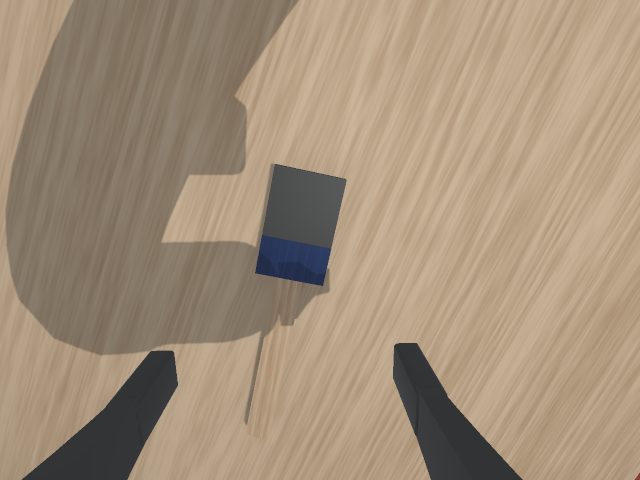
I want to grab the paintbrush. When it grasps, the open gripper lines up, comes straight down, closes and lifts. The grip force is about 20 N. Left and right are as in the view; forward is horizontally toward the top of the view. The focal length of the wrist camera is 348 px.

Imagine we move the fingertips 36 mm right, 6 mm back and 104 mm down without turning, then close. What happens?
A finger hits the paintbrush on the way in.

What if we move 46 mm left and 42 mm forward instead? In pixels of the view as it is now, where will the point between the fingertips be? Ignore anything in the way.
[153, 263]

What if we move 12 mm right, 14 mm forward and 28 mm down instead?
[315, 302]

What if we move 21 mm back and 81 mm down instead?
[294, 320]

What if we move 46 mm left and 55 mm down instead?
[207, 307]

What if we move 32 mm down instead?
[289, 325]

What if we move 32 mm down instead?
[289, 325]

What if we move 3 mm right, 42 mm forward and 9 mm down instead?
[293, 255]
